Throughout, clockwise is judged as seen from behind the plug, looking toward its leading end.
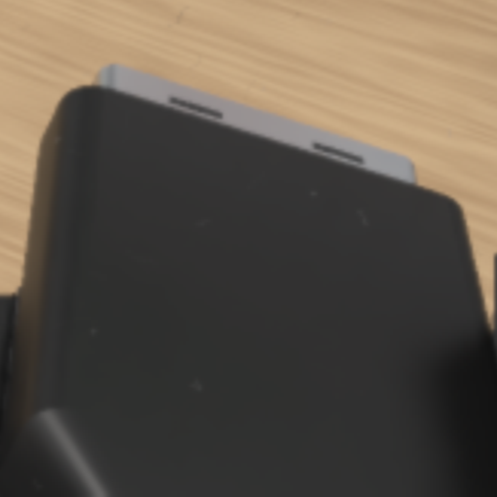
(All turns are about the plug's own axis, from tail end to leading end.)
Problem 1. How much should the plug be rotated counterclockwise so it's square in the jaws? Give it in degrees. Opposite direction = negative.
27
